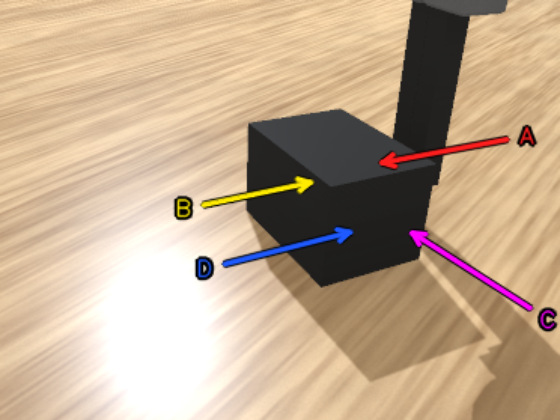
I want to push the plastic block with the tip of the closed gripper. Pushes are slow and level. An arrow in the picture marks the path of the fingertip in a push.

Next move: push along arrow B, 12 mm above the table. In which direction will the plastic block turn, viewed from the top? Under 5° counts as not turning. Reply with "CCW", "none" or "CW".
CW
